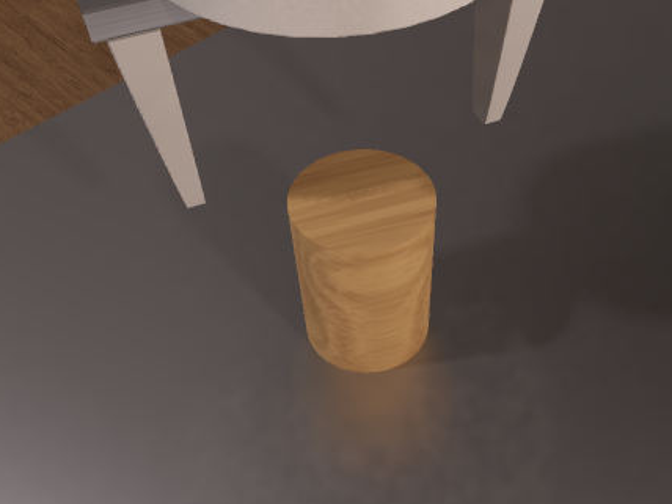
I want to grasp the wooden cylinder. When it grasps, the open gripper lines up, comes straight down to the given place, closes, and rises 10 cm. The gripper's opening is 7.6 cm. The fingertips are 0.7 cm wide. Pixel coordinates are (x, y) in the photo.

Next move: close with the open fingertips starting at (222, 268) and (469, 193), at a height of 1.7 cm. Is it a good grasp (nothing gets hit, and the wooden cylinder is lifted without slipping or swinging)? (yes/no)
no
